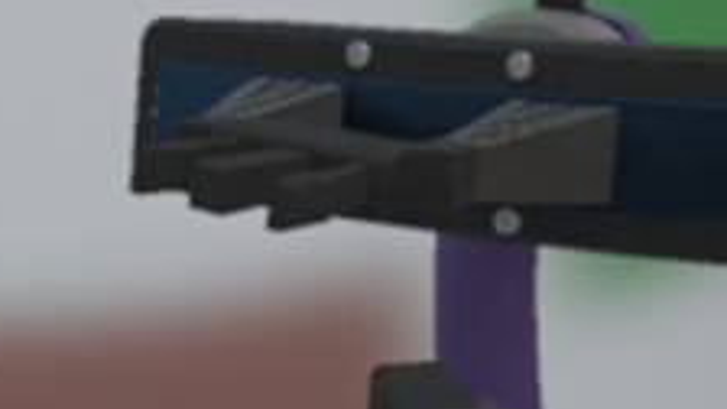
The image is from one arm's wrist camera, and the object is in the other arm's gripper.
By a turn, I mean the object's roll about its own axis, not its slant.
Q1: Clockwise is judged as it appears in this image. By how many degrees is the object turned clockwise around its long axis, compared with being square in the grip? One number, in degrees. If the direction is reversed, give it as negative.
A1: 5

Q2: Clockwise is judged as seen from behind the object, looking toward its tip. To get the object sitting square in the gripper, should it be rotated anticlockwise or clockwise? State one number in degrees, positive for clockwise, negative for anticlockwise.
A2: 5

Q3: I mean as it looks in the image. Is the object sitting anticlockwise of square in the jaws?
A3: no
